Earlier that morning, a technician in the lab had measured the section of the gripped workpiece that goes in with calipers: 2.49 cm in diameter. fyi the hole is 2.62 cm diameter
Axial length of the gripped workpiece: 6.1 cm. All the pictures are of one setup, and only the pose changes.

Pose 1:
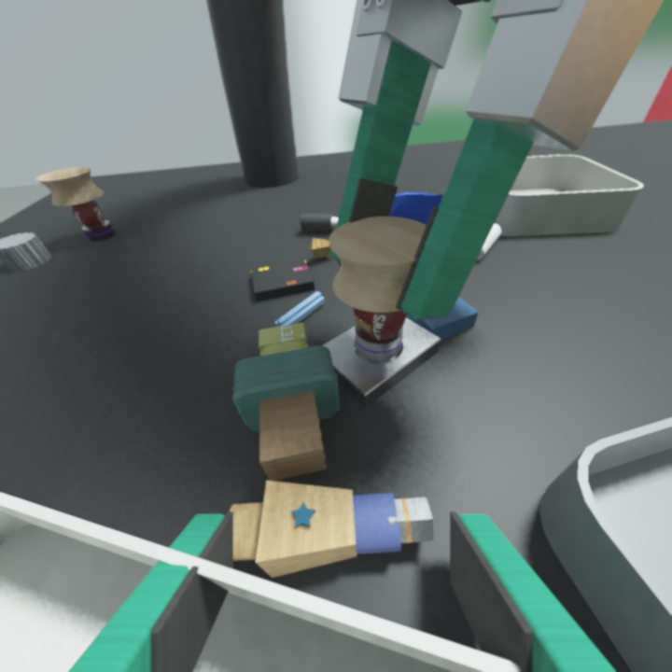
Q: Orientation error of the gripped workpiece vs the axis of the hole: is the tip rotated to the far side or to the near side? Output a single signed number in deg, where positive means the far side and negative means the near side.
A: 0.0

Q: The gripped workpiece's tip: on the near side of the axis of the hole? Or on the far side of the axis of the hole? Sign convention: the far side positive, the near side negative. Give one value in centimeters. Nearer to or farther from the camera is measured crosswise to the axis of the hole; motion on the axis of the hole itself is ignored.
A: 0.00

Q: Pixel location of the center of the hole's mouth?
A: (378, 345)

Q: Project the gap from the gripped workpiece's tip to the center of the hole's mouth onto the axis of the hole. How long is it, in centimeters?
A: 0.05 cm

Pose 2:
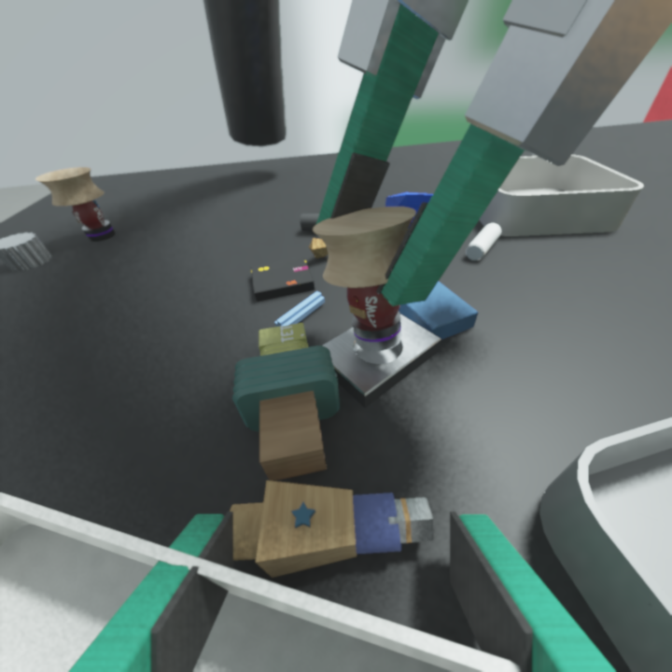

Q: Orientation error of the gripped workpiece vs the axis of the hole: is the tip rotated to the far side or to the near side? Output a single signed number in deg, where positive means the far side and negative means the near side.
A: -9.6

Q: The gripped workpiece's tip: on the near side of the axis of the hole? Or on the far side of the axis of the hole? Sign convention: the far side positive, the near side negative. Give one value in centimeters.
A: -0.02

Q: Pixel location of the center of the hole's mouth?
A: (378, 345)

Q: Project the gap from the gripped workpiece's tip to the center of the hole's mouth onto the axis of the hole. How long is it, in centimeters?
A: 0.55 cm

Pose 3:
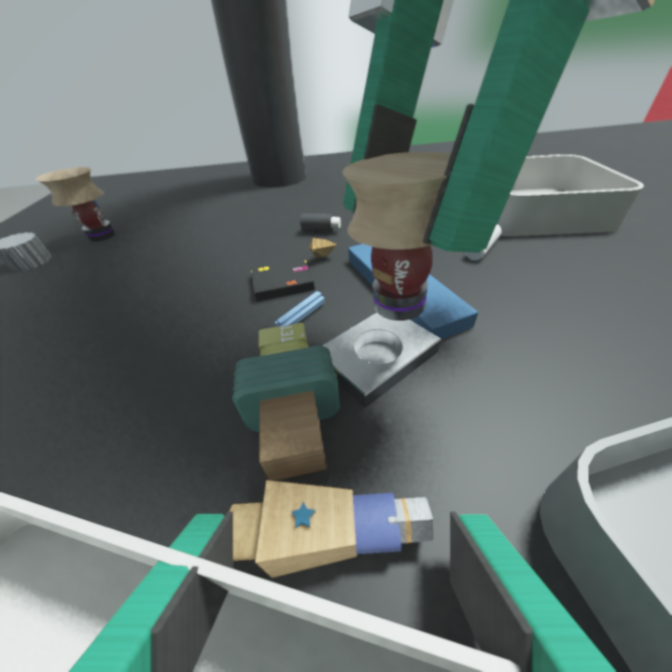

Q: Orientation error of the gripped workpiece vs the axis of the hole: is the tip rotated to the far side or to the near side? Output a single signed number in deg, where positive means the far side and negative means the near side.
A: -1.8

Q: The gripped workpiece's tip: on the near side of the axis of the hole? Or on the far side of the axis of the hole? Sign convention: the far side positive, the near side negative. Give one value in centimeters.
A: 0.18

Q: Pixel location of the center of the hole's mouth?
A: (378, 345)

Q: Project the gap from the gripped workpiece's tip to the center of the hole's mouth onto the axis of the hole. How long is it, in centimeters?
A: 2.60 cm

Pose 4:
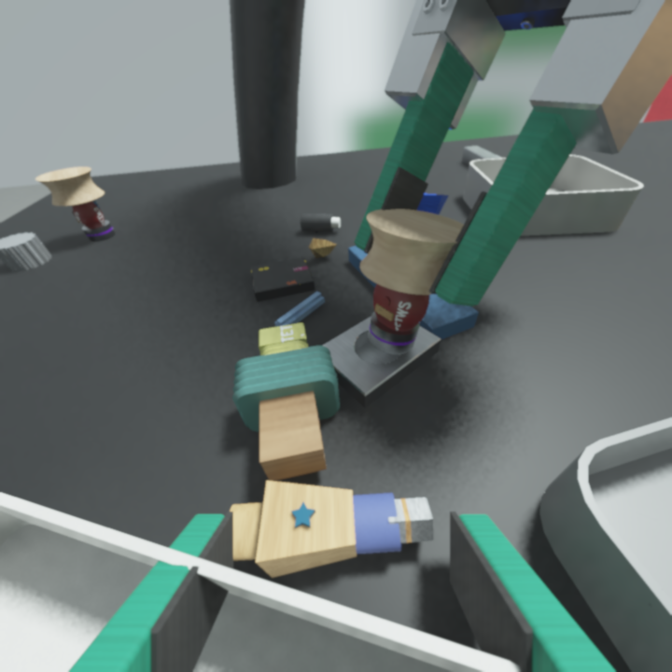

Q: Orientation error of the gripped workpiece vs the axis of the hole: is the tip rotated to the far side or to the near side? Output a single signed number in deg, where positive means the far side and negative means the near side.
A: -7.3

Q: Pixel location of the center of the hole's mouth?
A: (378, 345)

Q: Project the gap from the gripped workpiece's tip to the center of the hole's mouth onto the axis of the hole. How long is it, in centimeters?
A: 0.39 cm

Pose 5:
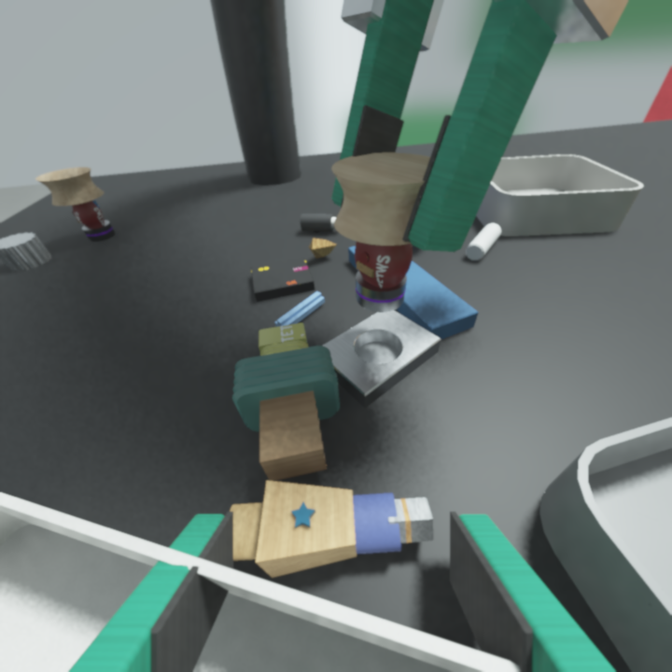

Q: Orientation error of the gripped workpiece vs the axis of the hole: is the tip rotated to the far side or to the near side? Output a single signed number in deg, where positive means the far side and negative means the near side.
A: -0.3

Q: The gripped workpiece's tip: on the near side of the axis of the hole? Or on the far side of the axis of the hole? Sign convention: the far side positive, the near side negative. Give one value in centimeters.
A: 1.03

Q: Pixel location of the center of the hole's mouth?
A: (378, 345)

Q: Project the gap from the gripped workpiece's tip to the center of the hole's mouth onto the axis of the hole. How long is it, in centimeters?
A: 2.41 cm

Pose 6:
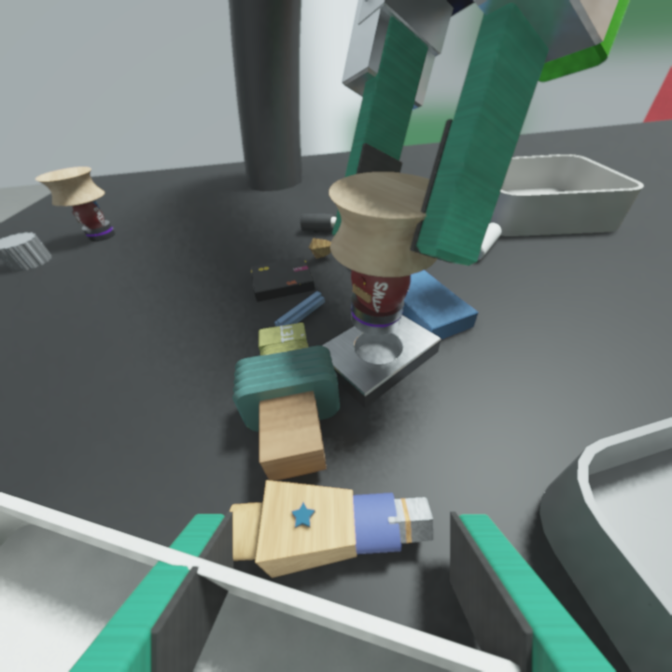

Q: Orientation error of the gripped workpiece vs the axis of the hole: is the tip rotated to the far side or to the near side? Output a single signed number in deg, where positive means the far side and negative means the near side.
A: 1.8

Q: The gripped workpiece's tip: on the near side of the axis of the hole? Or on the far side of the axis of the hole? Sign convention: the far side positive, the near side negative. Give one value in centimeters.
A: -0.10

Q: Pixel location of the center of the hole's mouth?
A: (378, 345)

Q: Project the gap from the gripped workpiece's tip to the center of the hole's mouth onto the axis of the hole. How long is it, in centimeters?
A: 1.93 cm

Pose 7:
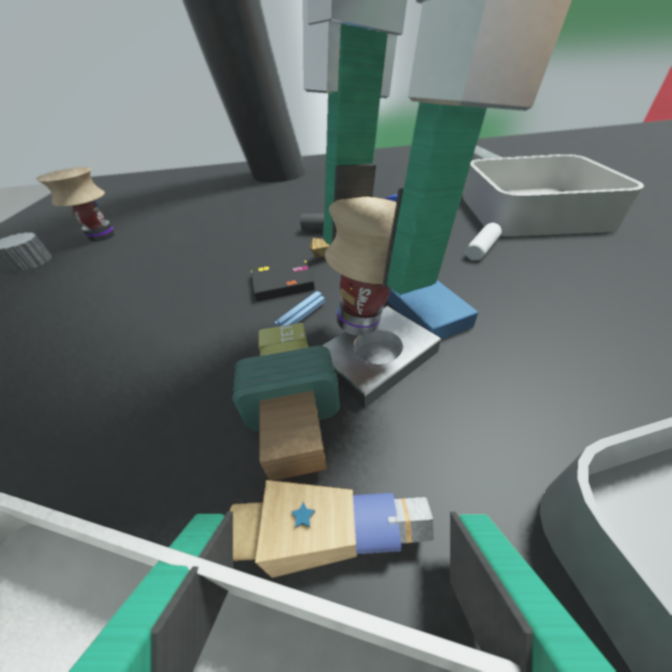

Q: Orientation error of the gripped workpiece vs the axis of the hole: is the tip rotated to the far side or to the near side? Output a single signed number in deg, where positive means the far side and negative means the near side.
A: -1.0

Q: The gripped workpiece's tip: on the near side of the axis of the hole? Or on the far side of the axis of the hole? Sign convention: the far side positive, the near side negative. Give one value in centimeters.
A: 1.49

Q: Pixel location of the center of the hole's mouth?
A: (378, 345)

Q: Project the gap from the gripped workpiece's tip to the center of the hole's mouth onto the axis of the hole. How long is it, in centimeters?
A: 0.45 cm

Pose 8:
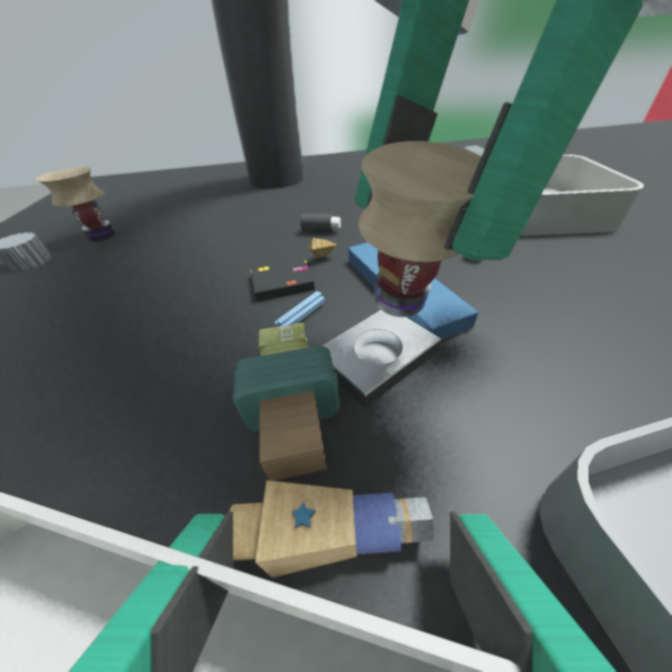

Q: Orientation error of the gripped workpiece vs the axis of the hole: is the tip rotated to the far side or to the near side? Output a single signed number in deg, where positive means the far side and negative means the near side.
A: 8.2

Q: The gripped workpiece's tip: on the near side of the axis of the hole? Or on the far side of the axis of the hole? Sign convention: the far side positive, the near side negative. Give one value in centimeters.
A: 0.39

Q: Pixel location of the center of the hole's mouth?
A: (378, 345)

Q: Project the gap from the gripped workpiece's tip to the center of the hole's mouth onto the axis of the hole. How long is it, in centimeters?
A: 2.83 cm
